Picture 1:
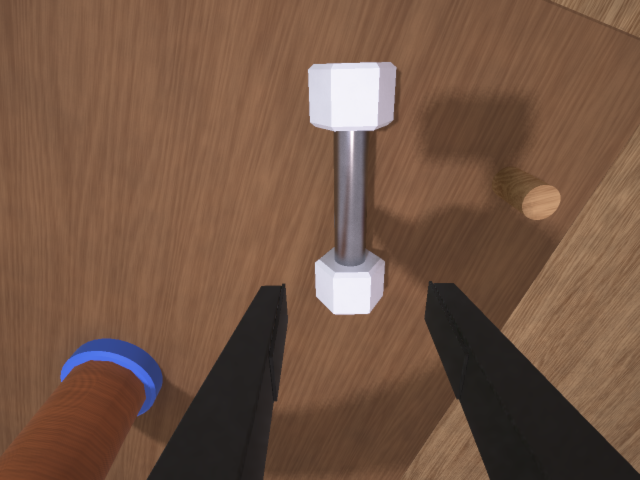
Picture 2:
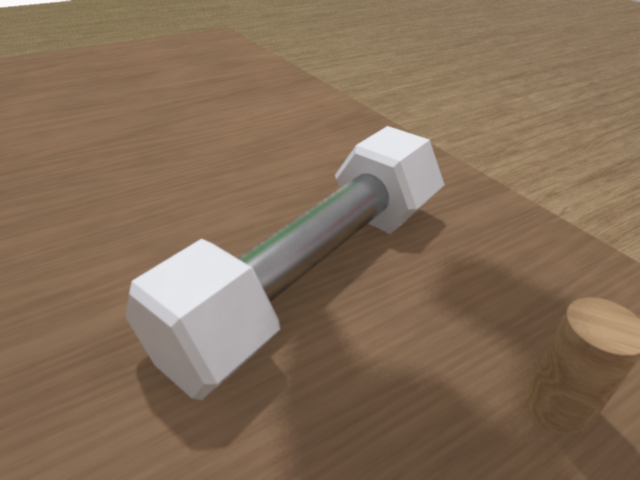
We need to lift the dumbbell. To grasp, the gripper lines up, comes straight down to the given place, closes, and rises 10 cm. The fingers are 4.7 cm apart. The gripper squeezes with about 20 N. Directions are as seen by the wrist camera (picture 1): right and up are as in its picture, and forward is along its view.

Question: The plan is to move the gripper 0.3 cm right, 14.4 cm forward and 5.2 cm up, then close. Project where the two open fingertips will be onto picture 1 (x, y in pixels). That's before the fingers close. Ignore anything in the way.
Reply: (308, 198) and (372, 197)

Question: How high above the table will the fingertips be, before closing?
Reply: 2.0 cm

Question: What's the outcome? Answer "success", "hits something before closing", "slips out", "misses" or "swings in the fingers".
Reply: success

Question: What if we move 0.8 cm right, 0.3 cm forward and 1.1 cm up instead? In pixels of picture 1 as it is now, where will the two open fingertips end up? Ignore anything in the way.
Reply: (311, 269) and (447, 267)

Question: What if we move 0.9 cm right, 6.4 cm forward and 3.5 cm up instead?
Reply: (315, 213) and (407, 211)

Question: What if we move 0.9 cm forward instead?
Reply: (290, 298) and (420, 296)

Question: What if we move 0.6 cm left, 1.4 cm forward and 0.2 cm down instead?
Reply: (272, 300) and (398, 299)
